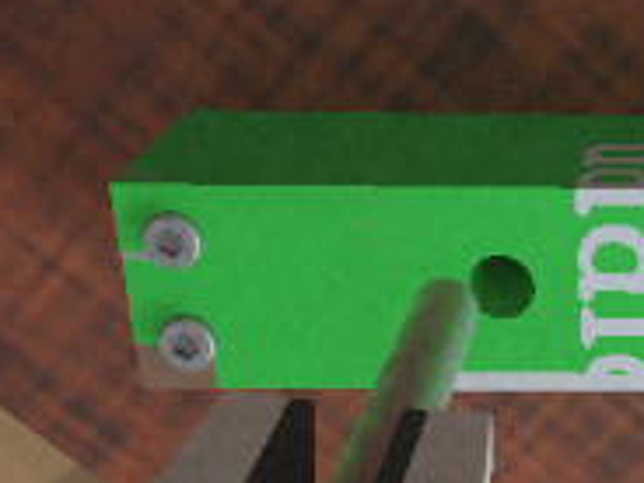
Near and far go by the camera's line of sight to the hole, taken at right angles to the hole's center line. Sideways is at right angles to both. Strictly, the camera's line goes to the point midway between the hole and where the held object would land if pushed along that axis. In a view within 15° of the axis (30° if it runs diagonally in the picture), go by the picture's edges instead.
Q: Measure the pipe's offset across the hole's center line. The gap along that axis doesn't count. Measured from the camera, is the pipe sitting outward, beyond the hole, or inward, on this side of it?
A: Inward
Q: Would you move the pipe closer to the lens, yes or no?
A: No
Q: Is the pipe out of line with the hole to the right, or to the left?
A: left
